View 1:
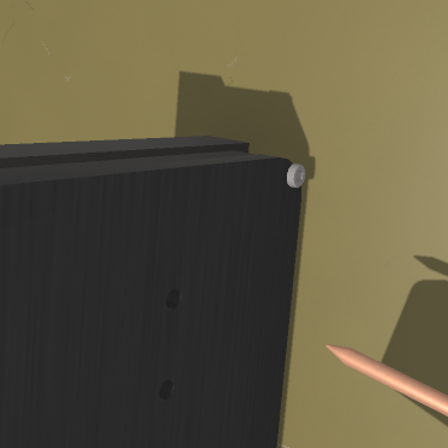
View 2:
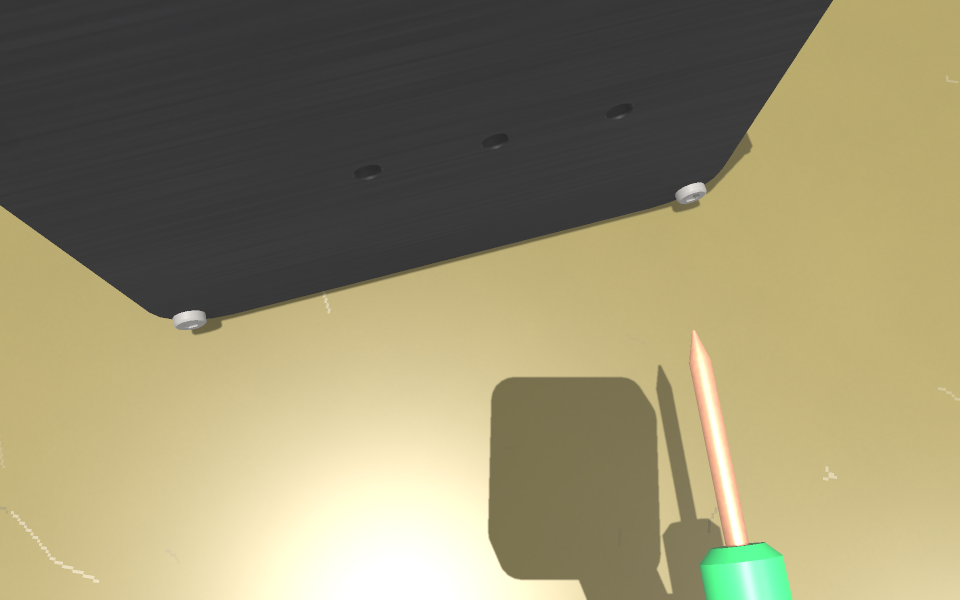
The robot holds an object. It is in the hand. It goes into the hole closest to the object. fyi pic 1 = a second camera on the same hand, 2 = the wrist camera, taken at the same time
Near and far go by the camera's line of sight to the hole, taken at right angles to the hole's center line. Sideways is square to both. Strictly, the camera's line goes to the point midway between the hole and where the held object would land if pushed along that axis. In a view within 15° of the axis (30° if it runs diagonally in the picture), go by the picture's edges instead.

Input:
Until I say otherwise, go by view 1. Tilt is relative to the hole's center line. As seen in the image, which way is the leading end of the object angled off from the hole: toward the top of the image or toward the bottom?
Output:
top

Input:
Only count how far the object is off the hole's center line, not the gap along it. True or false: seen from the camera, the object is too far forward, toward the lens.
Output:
False

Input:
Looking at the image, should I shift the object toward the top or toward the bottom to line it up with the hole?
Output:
Shift it toward the bottom of the image.

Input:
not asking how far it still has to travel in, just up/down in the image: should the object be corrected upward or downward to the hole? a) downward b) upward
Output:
a

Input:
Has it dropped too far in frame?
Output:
No

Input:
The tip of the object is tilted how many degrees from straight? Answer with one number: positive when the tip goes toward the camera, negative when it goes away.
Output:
+4°
